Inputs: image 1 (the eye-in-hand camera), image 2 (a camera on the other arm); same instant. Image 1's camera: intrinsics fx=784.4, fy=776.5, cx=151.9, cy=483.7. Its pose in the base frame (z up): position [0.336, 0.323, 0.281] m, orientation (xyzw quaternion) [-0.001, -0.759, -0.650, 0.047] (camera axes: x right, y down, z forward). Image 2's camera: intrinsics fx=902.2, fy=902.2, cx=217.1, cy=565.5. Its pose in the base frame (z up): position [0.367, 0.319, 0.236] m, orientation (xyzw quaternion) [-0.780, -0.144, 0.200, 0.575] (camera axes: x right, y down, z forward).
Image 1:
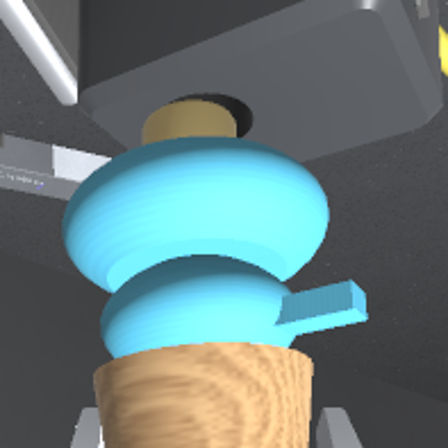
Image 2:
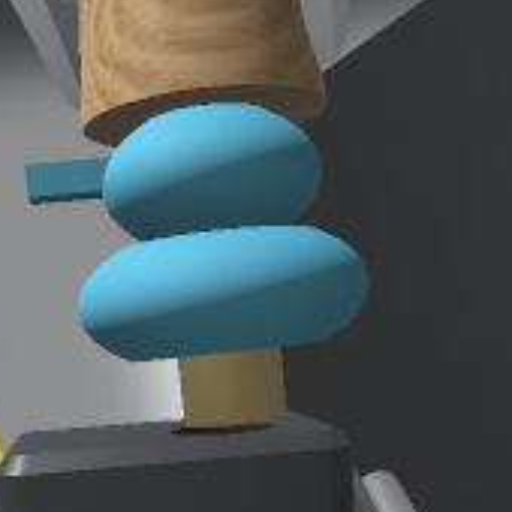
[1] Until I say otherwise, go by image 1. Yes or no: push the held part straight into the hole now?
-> No. Swing the held part's tail end 3° to the left, pivoting on its tip. Move the held part 2 mm to the right and 1 mm away from the viewer. Then guide it straight in.
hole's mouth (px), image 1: (204, 122)
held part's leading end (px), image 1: (188, 127)
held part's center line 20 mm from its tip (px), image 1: (197, 289)
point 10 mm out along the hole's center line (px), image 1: (204, 202)
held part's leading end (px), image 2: (235, 420)
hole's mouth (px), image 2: (222, 428)
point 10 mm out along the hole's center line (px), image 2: (216, 335)
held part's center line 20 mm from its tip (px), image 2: (215, 226)
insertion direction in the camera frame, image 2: [0.07, 0.96, 0.26]
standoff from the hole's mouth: 1 mm
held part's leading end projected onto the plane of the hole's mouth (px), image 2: (235, 429)
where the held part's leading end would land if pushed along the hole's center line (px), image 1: (188, 119)
